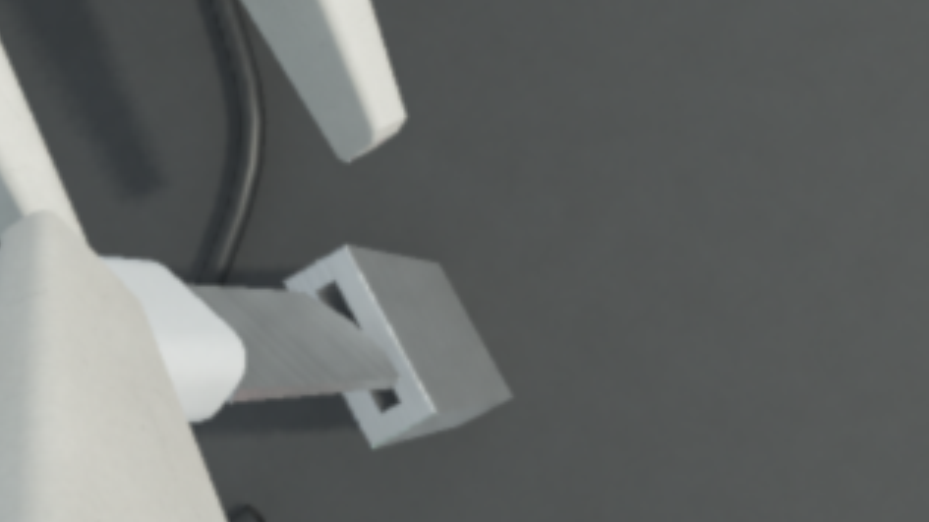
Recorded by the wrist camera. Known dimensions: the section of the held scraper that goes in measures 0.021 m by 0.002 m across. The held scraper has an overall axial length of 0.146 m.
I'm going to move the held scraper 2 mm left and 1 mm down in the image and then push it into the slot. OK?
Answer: Not yet. Swing the held scraper's tail end 7° right, pivoting on its tip. Turn it 21° clockwise, as seen from its tail end. Then make that move, and slide it straight in.
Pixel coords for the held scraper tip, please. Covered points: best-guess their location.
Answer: (366, 338)
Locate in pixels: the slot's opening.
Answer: (357, 346)
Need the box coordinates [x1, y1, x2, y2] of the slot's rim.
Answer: [315, 279, 401, 413]
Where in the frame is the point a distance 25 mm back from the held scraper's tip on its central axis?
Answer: (305, 339)
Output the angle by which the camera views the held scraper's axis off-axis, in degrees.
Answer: 21
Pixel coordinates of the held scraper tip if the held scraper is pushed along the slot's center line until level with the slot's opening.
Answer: (370, 338)
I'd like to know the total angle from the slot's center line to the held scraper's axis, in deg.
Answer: 7
